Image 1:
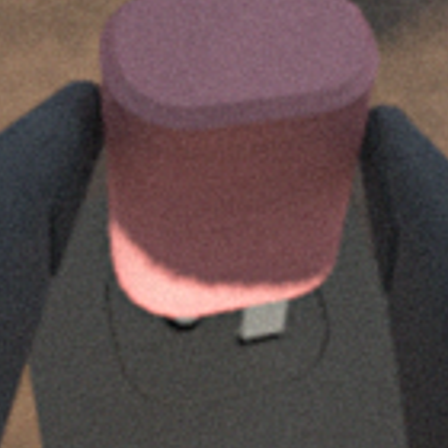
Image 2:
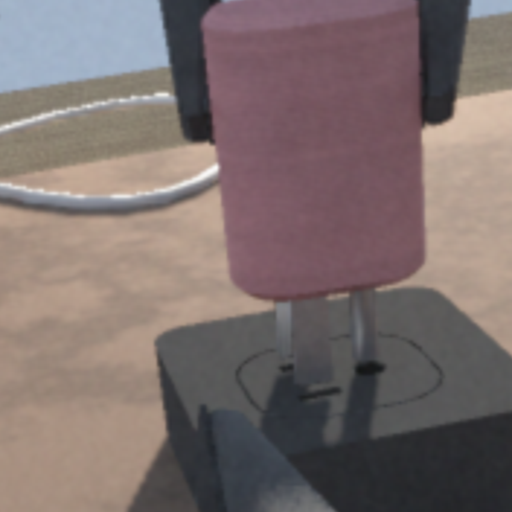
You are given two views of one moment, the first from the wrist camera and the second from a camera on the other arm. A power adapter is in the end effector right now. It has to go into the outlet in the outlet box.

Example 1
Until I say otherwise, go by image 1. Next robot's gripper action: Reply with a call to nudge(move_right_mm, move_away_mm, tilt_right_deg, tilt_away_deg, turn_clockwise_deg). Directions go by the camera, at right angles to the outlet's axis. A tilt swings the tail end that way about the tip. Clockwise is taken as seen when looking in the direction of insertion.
nudge(-0.5, 0.2, 0, 0, -2)
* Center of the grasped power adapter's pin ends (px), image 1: (221, 303)
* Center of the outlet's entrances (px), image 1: (218, 308)
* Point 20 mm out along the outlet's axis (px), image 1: (222, 240)
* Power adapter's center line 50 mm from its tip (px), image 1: (237, 102)
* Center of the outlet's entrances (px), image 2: (337, 373)
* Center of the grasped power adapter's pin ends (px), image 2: (333, 364)
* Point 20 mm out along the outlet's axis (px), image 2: (330, 266)
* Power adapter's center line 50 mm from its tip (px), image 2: (313, 76)
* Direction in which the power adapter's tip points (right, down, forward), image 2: [0.10, 0.89, 0.45]
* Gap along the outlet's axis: 2 mm
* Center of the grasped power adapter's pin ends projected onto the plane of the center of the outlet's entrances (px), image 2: (334, 373)
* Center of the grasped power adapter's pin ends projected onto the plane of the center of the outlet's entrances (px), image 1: (221, 309)
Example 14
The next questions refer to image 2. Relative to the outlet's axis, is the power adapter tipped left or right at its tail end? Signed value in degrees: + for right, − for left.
-0.1
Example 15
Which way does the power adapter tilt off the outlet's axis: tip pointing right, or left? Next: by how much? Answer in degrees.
Right, 0.1°
